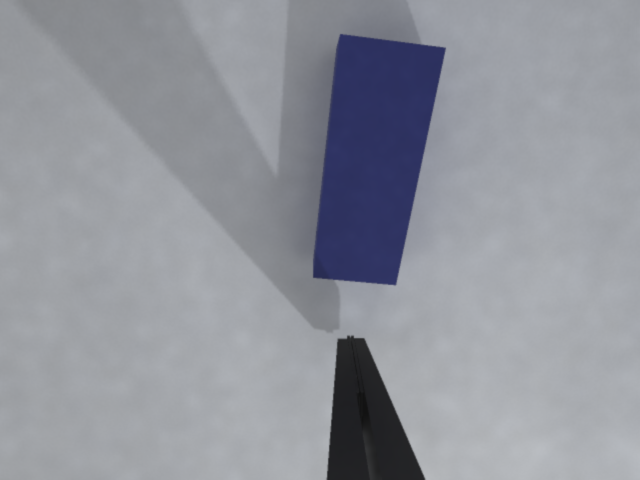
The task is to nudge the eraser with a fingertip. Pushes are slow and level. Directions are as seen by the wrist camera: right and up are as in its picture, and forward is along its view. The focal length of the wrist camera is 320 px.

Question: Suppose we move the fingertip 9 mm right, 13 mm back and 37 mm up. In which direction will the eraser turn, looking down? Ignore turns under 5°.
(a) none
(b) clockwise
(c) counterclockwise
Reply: c
